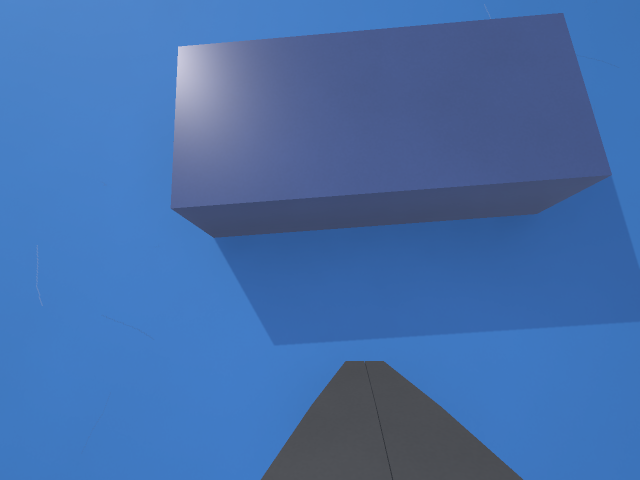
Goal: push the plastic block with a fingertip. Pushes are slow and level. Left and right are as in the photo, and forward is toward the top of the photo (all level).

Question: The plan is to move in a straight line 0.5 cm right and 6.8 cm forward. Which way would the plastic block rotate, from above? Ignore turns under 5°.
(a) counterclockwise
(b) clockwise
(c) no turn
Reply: c
